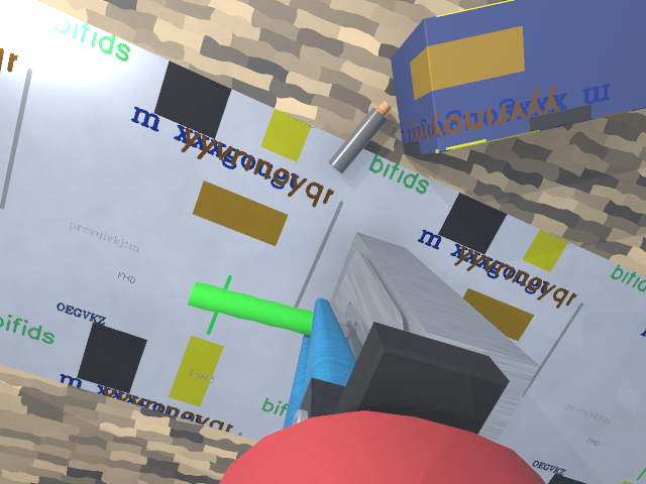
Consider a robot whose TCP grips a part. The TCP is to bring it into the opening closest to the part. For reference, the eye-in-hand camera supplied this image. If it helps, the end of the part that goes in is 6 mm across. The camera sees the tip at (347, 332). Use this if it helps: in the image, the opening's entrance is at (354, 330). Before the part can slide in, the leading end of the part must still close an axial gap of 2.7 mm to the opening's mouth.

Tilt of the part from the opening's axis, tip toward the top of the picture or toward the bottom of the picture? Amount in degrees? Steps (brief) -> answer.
Tip at (347, 332)
50 mm back along its center line: (227, 302)
If it were straight, that would be at (229, 298)
The difference has a component of 3.8 px toward the bottom of the picture
At about 2.65 px/mm, that's 3.8 / 2.65 = 1.4 mm
Its rear end leans asin(1.4 / 50) = 2° that way, so its tip points toward the top of the picture
So: Up, 2 deg
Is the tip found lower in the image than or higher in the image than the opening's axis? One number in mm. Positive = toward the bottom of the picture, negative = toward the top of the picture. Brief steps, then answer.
Tip at (347, 332), opening at (354, 330)
Gap along the axis ≈ 2.7 mm
Pushed straight in, it lands at (353, 334)
Its miss has a component of 4.3 px toward the bottom of the picture
Scale that way ≈ 2.46 px/mm
Offset = 4.3 / 2.46 = 1.7 mm
So: 1.7
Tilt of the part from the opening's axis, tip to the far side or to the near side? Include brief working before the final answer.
If it were straight, the part would be seen about 74° from end-on
It's seen about 69° from end-on
Its rear end leans 74 - 69 = 5° to the near side, so its tip points to the far side
So: Far side
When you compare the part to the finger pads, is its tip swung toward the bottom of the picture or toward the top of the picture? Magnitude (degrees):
Down, 1 deg
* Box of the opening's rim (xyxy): [351, 322, 357, 338]
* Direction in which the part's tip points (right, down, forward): [0.93, 0.29, 0.22]
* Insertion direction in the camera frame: [0.94, 0.30, 0.13]
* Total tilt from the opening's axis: 5 deg
